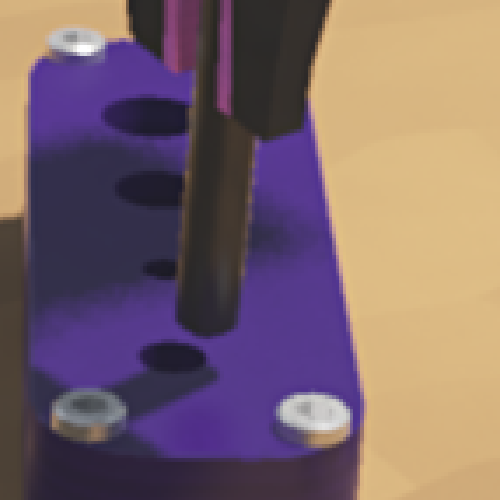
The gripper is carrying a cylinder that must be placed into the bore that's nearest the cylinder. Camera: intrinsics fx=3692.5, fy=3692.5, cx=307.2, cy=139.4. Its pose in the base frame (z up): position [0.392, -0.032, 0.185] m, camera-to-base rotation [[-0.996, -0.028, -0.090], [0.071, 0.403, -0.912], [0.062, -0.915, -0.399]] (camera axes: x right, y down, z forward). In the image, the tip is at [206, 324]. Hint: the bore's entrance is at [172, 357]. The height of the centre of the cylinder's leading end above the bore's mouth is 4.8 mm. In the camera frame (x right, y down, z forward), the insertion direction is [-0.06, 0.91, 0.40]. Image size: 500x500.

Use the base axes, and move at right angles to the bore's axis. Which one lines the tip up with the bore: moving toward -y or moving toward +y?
-y

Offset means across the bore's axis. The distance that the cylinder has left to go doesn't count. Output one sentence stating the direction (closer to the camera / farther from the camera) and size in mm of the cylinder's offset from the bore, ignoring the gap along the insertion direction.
The cylinder is 2.3 mm closer to the camera.

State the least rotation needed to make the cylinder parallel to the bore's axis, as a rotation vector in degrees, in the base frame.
[10, 1, 0]

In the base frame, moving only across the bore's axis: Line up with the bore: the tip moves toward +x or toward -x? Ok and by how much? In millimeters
2.9 mm +x

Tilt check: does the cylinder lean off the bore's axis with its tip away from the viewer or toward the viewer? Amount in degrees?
9.9 degrees away

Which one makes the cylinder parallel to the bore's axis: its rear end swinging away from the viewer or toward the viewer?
away

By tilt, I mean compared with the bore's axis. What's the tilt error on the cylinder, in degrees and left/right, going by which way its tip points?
1.5° left

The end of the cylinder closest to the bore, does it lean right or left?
It leans left.

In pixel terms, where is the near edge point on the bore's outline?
[171, 373]

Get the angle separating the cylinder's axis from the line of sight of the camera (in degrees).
53.7

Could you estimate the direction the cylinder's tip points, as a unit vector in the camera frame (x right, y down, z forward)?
[-0.09, 0.83, 0.55]

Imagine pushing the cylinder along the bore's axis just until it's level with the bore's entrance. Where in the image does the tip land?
[203, 369]
